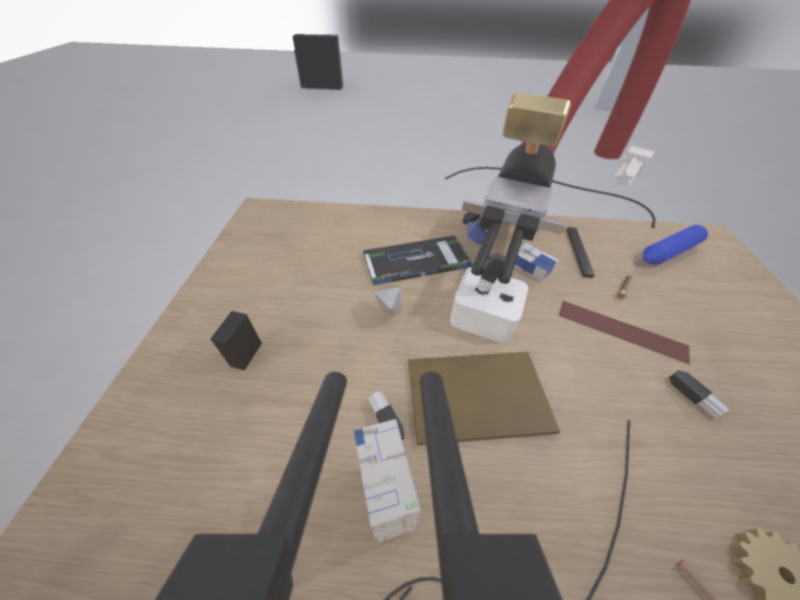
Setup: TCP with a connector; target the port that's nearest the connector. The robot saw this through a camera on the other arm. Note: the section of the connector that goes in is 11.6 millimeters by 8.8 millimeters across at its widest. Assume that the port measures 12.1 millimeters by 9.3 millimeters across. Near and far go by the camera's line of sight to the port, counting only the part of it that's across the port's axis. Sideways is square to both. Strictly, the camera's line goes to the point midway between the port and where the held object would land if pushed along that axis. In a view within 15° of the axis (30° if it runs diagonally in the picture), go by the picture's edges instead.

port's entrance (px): (482, 289)
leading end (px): (482, 287)
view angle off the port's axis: 45.4 degrees
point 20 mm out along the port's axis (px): (486, 275)
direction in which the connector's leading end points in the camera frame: [-0.18, 0.60, 0.78]
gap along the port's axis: 2.4 mm
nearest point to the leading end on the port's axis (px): (482, 288)
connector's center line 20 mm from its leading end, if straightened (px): (486, 272)
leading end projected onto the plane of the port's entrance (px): (481, 289)
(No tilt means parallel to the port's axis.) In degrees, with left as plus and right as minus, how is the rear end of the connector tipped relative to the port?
-10.5°
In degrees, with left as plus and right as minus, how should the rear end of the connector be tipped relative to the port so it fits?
+10.5°
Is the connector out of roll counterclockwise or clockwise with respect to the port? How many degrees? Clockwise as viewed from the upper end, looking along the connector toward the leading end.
Can't tell exactly from this view: somewhere between 11.0 degrees clockwise and 18.0 degrees counterclockwise. A closer look or another angle would help.
